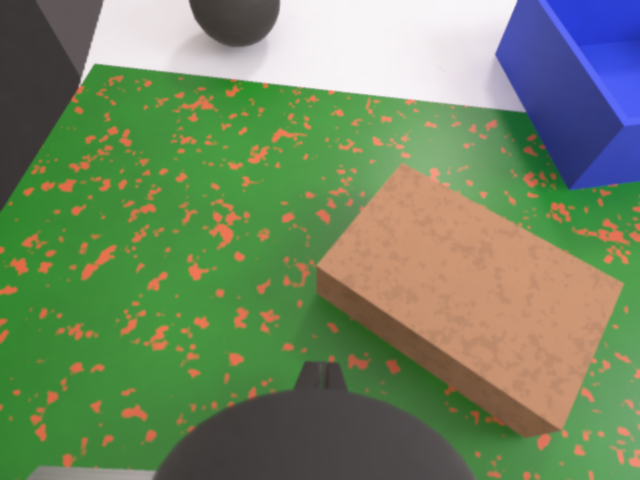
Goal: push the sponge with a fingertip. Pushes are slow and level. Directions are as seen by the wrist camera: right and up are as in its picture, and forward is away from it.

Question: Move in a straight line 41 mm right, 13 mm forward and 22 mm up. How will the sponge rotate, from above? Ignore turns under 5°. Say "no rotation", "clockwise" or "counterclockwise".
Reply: no rotation

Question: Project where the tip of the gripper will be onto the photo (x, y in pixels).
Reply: (419, 308)

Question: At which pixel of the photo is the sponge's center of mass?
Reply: (458, 288)

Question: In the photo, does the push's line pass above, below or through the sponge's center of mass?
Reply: Through it
